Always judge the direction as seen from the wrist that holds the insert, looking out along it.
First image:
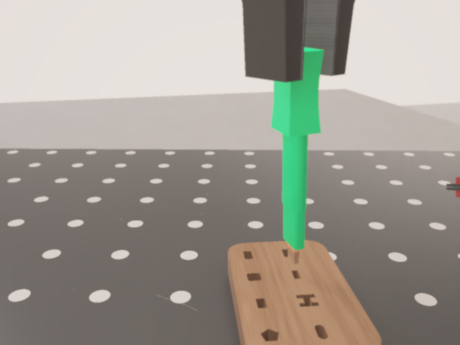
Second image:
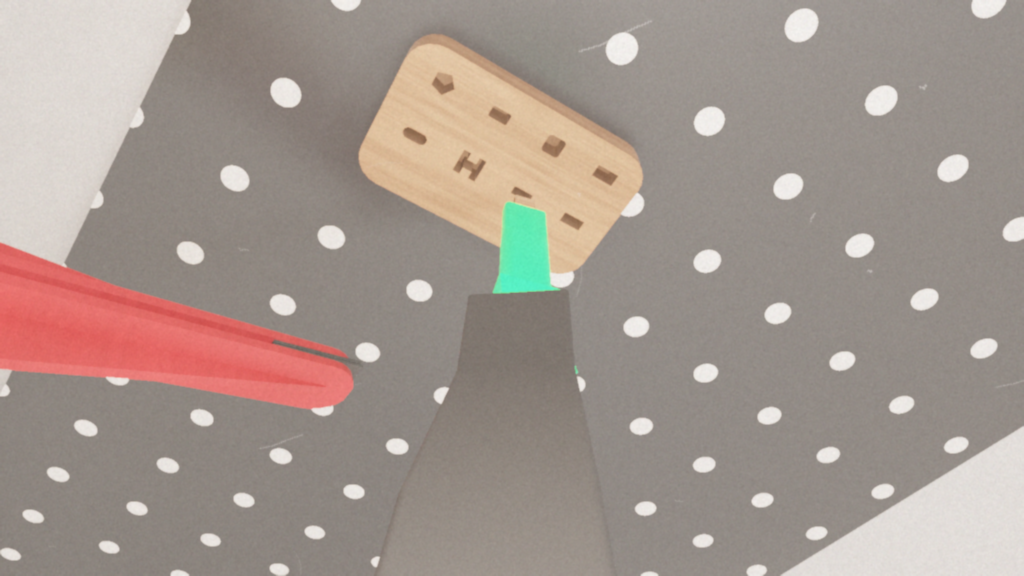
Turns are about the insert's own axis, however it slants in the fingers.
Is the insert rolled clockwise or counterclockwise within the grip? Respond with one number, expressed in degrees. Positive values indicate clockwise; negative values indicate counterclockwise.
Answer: 22
